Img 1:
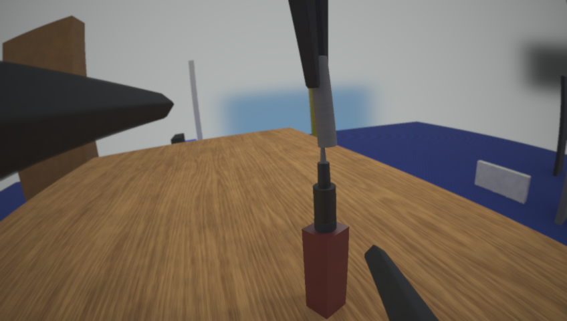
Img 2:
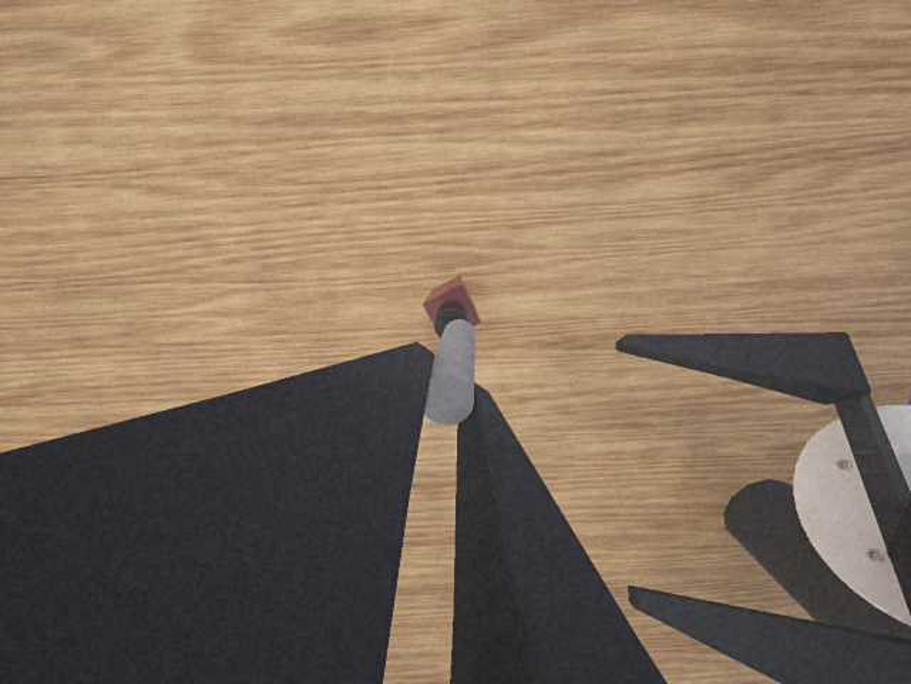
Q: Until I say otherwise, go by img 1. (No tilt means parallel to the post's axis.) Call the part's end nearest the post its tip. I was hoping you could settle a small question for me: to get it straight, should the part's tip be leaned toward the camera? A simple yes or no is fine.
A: No
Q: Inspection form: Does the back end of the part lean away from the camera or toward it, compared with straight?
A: The back end leans 2.8° away from the camera.
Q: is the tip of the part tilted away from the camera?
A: no
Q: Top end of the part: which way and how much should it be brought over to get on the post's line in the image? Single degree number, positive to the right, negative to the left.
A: 2.9°
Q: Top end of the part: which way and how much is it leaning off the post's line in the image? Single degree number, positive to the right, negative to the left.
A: -2.9°
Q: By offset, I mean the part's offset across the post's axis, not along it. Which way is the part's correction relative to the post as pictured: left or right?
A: Left
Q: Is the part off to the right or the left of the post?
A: It's off to the right.
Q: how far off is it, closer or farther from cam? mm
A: closer, 2 mm
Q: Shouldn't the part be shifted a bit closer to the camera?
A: No
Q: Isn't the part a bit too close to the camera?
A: Yes
